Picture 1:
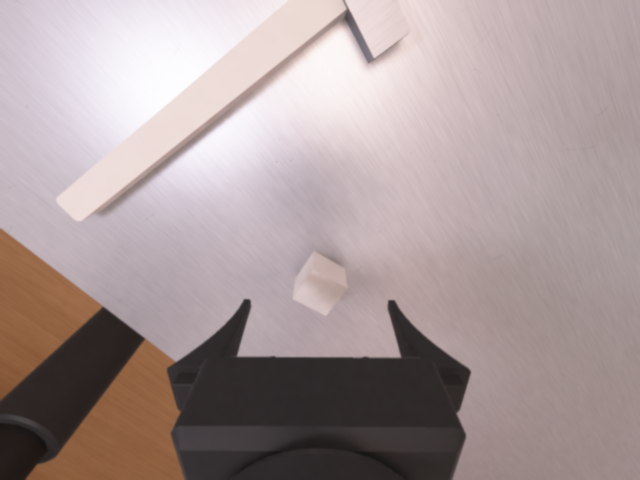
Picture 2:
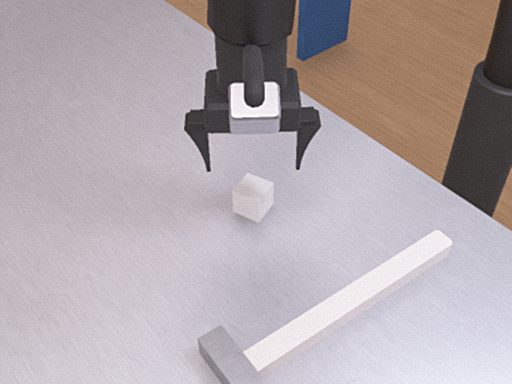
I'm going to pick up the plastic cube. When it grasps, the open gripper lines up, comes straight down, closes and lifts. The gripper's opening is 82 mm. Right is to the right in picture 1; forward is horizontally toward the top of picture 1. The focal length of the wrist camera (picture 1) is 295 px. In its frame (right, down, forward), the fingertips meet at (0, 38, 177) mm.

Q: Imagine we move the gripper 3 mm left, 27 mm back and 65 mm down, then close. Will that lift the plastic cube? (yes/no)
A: yes

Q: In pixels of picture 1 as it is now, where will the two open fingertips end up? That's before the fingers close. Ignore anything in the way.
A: (267, 282) and (365, 283)
